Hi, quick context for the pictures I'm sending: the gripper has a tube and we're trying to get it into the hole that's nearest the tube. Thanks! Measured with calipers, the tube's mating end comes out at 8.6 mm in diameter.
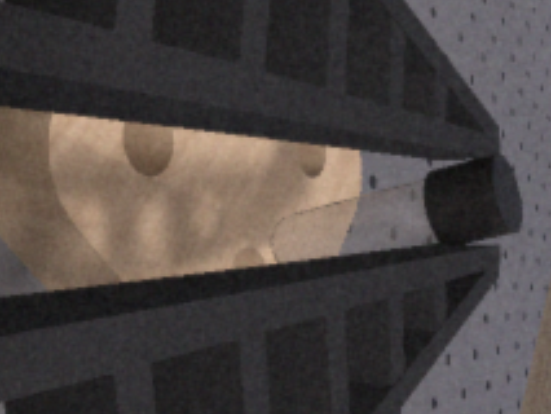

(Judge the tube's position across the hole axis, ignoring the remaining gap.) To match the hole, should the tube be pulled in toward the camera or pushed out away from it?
Pushed out

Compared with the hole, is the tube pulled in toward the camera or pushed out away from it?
Pulled in

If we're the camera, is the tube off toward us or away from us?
toward us

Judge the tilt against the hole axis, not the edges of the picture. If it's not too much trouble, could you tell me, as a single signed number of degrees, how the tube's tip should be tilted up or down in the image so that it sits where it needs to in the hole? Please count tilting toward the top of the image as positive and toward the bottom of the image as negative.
+9°

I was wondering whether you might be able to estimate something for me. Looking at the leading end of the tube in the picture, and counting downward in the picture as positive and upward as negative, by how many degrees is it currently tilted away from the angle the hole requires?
+9°

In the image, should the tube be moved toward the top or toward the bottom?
Bottom

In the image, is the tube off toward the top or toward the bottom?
Top
